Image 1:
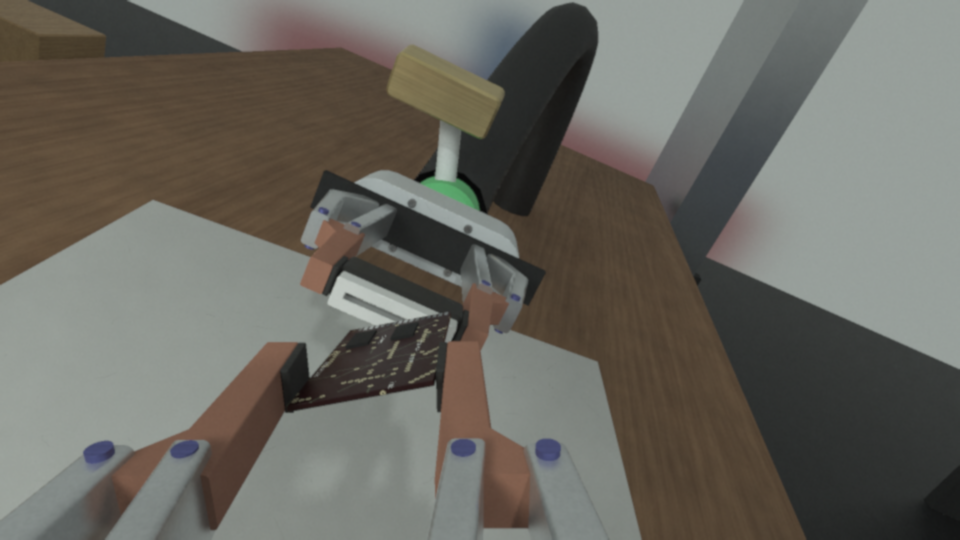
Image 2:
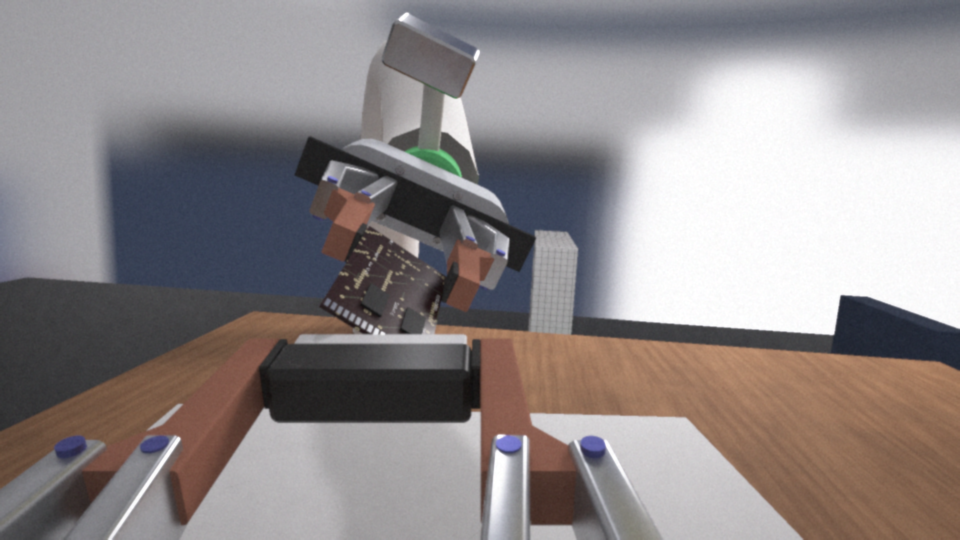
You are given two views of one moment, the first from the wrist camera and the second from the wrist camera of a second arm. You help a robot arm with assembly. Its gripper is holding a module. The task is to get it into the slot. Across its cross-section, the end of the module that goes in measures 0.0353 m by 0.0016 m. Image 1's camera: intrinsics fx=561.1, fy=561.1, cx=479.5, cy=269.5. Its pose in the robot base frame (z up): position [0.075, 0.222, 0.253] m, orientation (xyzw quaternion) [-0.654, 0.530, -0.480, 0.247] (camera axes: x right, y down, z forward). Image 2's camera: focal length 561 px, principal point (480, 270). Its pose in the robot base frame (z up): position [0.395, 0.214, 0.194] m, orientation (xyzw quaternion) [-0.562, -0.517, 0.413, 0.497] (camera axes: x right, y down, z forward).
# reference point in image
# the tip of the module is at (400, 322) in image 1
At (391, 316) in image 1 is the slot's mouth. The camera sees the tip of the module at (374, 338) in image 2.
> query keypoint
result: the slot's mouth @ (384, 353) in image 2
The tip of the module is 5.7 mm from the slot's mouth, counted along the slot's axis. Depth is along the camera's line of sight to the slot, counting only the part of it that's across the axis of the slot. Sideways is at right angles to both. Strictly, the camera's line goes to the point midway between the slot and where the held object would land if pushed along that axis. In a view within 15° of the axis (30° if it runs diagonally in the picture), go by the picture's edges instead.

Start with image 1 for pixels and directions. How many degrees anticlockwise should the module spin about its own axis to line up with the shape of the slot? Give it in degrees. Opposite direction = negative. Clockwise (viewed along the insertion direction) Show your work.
Across its leading end, its midline runs from (350, 332) to (450, 313)
Matched to the slot, that would run from (353, 301) to (447, 343)
So it's rolled about 36° anticlockwise
So: -36

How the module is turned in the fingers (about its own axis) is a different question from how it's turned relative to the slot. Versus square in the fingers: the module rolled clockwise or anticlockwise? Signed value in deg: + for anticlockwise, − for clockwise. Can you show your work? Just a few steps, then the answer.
Across its leading end, its midline runs from (350, 332) to (450, 313)
Square in the fingers, that would run from (349, 322) to (451, 323)
So it's rolled about 11° anticlockwise
So: 11

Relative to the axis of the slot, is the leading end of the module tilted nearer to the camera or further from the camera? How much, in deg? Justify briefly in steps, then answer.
Leading end at (400, 322)
50 mm back along its center line: (371, 375)
If it were straight, that would be at (369, 393)
The difference has a component of 16.7 px nearer to the camera
At about 3.47 px/mm, that's 16.7 / 3.47 = 4.8 mm
Its back end leans asin(4.8 / 50) = 6° that way, so its leading end points further from the camera
So: 6° further
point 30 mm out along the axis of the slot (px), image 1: (374, 352)
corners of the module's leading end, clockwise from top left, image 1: (350, 330), (450, 311), (451, 315), (351, 334)
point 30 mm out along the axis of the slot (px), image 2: (399, 310)
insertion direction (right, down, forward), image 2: [0.00, 0.32, -0.95]
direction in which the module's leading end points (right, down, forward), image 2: [-0.03, 0.41, -0.91]
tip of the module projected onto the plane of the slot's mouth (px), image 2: (370, 347)
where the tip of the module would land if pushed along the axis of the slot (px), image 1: (403, 316)

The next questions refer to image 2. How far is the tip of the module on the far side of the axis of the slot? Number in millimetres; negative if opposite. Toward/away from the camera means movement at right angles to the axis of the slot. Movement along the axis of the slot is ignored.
-0.2

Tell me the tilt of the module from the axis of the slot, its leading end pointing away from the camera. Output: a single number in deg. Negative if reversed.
6

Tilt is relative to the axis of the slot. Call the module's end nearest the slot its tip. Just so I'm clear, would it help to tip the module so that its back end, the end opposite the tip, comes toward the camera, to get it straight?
No
